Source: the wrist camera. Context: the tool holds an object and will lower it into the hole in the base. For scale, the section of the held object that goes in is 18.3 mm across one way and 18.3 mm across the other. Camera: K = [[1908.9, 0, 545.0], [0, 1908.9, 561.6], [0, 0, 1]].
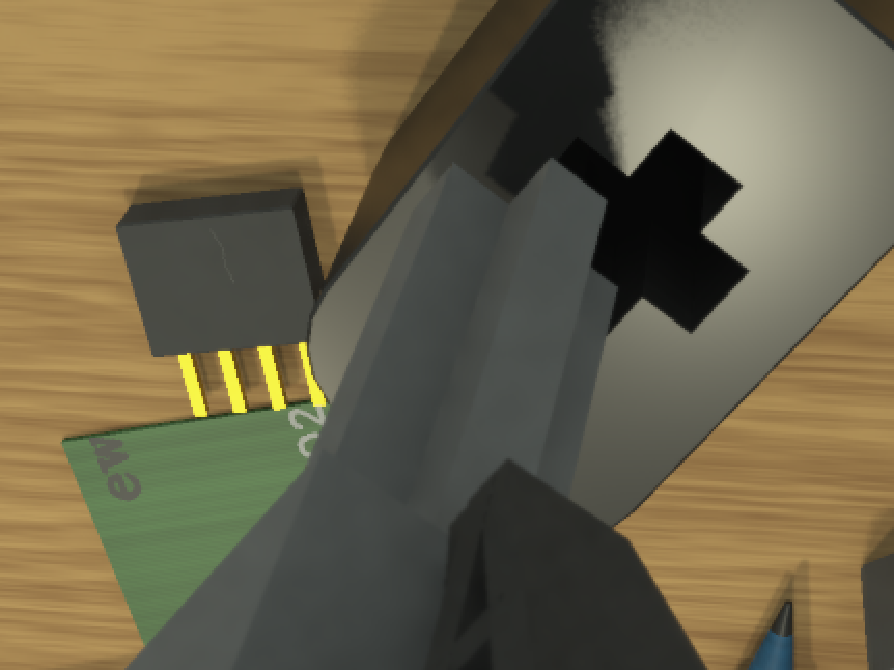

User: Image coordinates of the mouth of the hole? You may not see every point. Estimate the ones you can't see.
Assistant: (635, 238)
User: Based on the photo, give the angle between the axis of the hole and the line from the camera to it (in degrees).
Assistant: 24
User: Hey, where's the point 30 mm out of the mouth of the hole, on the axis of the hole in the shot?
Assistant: (615, 389)
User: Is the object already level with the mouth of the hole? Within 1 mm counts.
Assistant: No
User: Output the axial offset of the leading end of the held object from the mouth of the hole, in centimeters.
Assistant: 1.17
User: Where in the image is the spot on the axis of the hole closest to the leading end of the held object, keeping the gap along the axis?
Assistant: (628, 292)
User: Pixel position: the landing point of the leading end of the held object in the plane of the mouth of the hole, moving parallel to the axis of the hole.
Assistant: (529, 196)
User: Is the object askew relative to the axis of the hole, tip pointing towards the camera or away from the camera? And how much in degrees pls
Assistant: 6 degrees towards
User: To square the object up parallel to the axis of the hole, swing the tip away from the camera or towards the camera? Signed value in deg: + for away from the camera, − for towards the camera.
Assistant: +6
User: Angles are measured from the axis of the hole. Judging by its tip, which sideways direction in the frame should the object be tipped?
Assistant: Left
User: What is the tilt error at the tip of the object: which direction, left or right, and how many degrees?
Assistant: Right, 2°
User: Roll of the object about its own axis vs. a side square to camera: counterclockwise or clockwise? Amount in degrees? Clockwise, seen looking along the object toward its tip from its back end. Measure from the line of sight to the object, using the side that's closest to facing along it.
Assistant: 21 degrees clockwise
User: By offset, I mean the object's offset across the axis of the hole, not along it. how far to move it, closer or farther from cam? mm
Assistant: farther, 2.0 mm
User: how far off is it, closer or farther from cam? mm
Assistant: closer, 2.0 mm
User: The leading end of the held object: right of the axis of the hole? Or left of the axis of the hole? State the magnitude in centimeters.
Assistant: 1.05 cm left
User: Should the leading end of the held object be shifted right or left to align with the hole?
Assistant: Right
